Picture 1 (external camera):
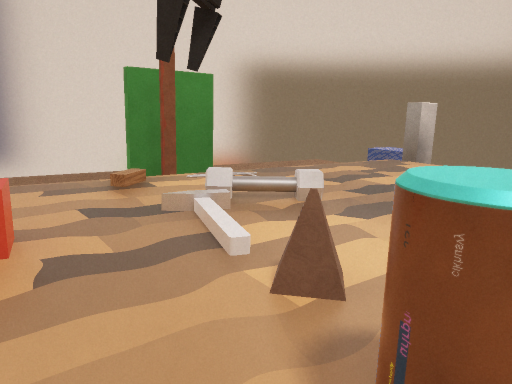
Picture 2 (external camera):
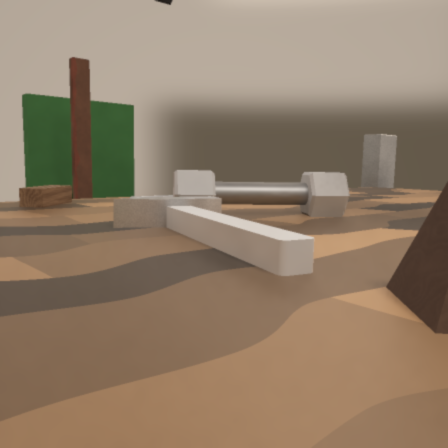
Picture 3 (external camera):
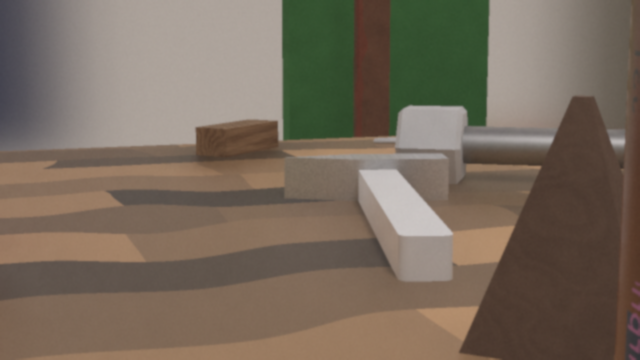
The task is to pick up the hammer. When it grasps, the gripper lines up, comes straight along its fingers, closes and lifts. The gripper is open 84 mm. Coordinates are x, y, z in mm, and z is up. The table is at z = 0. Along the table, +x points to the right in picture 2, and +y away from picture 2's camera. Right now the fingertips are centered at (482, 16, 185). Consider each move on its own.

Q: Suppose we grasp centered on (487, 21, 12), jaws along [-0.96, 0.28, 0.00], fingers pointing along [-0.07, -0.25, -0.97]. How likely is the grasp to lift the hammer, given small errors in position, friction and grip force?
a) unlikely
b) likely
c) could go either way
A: a

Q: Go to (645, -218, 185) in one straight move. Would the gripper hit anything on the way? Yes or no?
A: No

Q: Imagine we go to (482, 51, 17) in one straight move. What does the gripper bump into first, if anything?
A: Nothing
